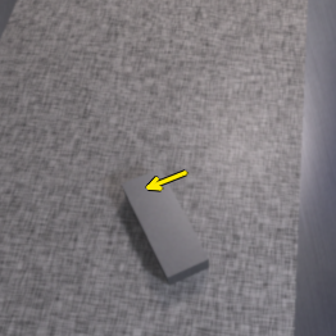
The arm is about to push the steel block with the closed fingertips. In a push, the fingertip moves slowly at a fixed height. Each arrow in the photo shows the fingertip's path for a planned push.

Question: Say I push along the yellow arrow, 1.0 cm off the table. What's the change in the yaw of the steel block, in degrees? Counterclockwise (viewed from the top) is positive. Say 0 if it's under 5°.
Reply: 27
